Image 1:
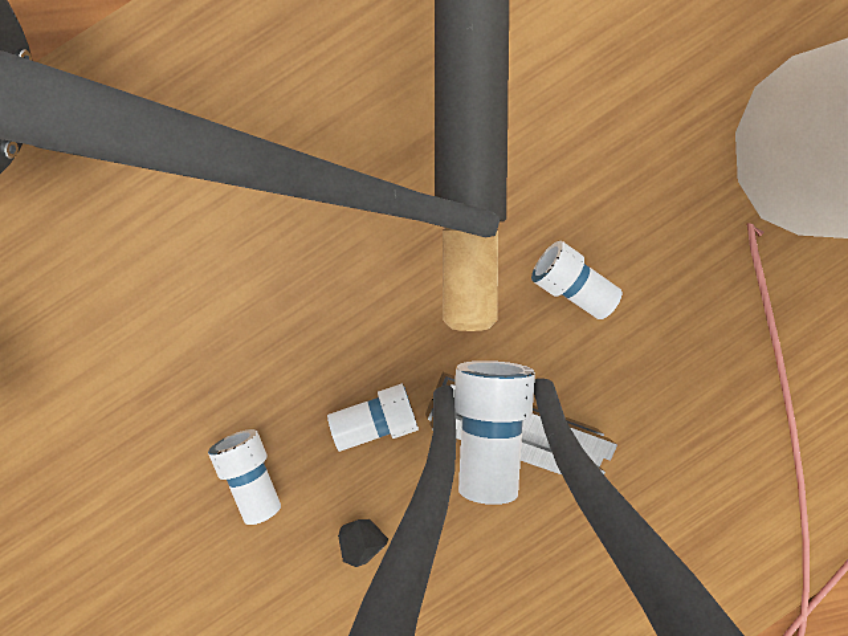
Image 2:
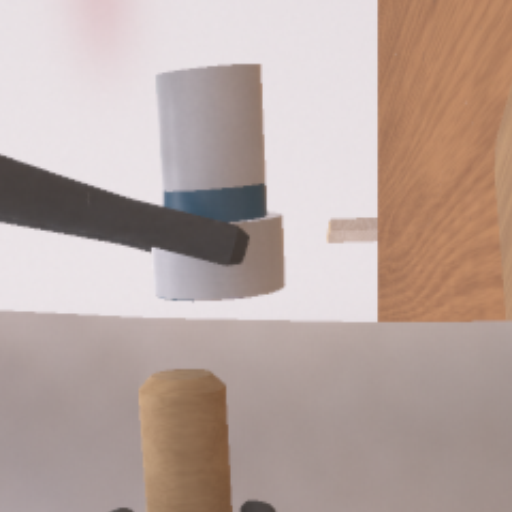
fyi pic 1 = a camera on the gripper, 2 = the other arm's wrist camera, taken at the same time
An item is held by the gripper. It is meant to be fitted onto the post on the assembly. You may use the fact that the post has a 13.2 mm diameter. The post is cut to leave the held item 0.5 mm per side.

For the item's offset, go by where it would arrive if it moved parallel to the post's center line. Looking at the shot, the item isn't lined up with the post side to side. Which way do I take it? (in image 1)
Left
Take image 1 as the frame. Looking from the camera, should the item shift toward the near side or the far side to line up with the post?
Near side
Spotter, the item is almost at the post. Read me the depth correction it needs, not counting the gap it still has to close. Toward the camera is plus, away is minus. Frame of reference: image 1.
+7 mm
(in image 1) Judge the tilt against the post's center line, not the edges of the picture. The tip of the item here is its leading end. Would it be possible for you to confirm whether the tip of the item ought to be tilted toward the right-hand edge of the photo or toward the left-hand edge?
It ought to be tilted toward the left-hand edge.
